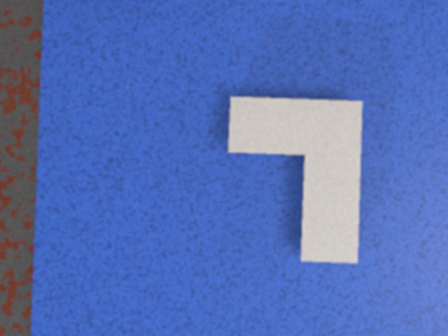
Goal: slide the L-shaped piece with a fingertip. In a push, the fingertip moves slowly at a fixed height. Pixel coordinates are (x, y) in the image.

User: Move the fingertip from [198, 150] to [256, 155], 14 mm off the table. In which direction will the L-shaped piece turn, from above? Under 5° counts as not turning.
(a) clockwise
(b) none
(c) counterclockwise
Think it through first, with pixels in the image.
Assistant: In the image, it goes mostly right.
The center of mass is at [311, 162].
The push's line passes through the center of mass.
Pushing right, through the center of mass, slides it with almost no turn.
Answer: b
